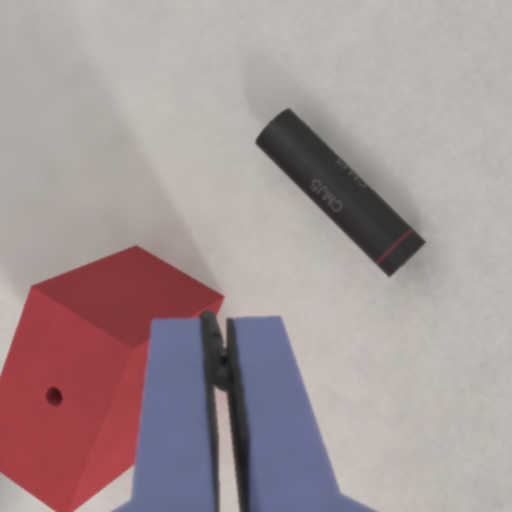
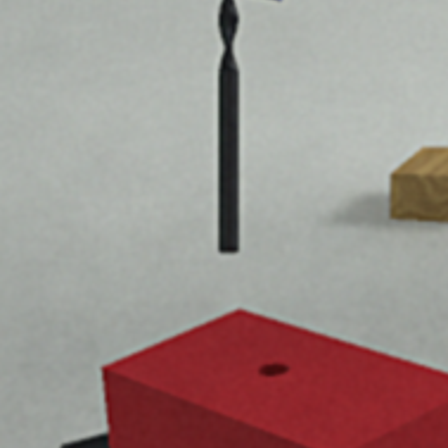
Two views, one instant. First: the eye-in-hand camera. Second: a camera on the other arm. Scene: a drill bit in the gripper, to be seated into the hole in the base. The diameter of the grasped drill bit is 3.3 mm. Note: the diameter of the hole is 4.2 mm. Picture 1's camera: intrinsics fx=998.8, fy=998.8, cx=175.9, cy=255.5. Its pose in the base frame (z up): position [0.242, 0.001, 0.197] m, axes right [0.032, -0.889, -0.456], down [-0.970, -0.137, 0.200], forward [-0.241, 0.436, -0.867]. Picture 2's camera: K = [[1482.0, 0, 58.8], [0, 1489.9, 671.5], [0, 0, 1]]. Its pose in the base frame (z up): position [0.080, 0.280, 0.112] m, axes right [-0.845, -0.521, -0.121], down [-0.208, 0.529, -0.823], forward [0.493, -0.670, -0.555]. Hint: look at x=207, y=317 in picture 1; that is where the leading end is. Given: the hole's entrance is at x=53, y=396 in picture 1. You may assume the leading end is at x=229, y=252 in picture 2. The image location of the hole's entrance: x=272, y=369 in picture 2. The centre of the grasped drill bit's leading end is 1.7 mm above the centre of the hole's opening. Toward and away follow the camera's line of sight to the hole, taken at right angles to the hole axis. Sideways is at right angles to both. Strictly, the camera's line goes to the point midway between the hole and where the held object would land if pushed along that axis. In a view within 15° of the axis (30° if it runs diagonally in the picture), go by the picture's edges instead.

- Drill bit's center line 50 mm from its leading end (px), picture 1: x=220, y=367
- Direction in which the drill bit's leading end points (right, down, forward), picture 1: [0.00, -0.07, 1.00]
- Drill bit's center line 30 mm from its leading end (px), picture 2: x=228, y=52
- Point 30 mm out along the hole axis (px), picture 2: x=262, y=138
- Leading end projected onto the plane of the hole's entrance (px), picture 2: x=229, y=263
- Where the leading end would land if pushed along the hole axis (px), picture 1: x=211, y=315
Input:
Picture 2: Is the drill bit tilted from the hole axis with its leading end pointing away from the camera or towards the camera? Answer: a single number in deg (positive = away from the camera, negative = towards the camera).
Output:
-28
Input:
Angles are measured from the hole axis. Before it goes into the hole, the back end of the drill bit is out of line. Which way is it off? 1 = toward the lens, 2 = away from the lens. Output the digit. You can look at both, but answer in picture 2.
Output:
2
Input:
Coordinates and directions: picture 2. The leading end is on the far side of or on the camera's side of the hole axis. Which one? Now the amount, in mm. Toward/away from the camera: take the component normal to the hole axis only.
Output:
Far side, 42.7 mm
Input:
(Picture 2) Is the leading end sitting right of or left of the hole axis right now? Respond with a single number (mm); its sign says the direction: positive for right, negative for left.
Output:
-5.4
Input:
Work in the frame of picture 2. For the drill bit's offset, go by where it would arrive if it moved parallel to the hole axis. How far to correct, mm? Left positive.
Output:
-5.4 mm
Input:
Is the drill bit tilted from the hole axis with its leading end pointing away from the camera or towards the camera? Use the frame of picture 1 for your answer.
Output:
Away
